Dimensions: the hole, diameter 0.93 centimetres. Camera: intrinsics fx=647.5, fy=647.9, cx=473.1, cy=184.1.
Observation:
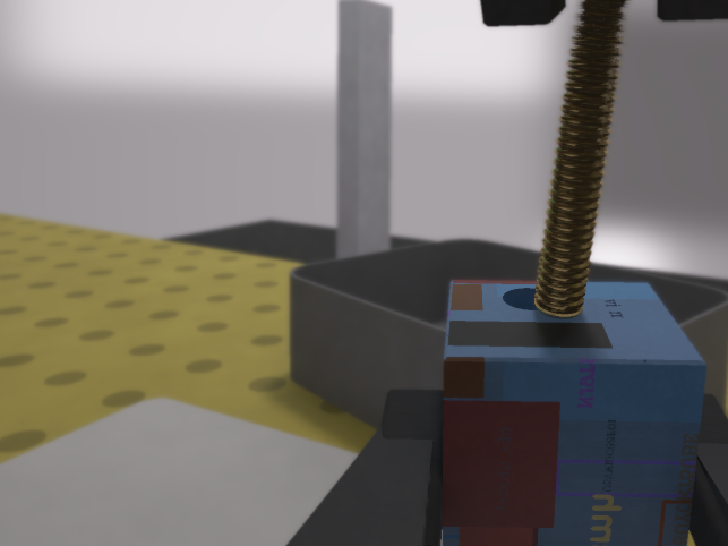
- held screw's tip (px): [557, 307]
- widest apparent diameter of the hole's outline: 57 px
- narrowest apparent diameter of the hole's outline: 22 px
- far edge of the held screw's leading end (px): [558, 295]
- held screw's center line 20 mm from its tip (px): [575, 187]
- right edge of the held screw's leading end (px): [582, 310]
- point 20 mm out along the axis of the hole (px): [535, 180]
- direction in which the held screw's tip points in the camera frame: [-0.09, 0.95, 0.31]
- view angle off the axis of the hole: 67°

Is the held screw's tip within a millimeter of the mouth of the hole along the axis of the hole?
yes
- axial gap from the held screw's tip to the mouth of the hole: 1 mm
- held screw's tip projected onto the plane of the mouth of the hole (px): [557, 310]

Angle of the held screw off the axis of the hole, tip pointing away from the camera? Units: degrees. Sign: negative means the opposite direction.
5

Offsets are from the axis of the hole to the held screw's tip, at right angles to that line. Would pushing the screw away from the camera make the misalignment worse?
No

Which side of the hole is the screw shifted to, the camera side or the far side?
The camera side, 4 mm.

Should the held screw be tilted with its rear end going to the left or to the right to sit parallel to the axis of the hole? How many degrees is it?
left, 5°

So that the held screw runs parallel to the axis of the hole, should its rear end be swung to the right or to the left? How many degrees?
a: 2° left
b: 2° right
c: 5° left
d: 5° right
c
